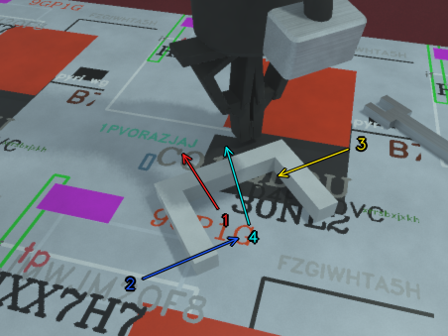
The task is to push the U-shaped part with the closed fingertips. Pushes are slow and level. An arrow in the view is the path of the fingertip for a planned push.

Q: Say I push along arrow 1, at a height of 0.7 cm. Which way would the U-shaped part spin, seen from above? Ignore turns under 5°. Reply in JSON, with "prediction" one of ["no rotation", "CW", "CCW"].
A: {"prediction": "CW"}
